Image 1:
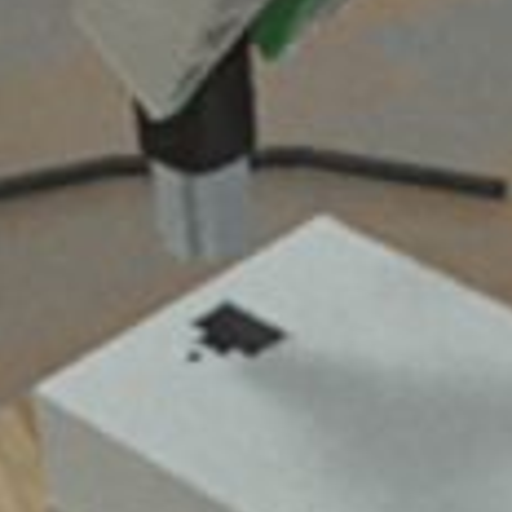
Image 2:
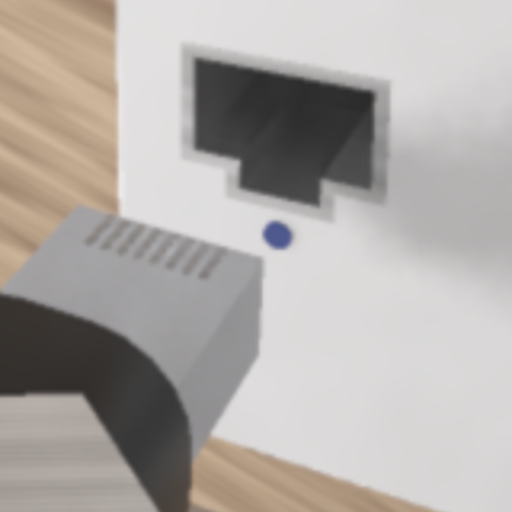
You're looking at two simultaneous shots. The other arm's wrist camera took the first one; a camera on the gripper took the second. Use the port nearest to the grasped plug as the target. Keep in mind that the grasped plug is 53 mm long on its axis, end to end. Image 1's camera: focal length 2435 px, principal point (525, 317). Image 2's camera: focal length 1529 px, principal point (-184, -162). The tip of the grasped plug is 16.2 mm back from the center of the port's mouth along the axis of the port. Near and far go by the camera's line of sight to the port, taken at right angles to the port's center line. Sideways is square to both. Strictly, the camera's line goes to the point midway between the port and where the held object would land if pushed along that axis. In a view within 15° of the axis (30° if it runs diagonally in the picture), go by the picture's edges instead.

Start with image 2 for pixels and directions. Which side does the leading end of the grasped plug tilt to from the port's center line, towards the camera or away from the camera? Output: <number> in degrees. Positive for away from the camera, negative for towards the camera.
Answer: 0.0

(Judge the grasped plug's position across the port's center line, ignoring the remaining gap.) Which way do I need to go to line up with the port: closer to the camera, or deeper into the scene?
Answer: Closer to the camera.

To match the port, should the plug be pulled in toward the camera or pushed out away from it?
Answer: Pulled in
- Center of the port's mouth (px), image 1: (238, 329)
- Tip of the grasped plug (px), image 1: (206, 239)
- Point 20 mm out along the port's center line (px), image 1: (229, 210)
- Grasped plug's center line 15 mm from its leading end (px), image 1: (198, 145)
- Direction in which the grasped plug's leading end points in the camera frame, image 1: [0.00, 0.81, 0.59]
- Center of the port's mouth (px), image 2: (280, 121)
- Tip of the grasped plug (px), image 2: (168, 276)
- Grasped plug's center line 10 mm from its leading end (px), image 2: (99, 366)
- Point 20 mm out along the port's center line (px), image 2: (169, 268)
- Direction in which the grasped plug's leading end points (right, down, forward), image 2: [0.56, -0.27, 0.78]
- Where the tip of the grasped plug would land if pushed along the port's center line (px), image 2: (257, 158)
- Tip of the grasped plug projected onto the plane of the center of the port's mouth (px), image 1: (215, 335)
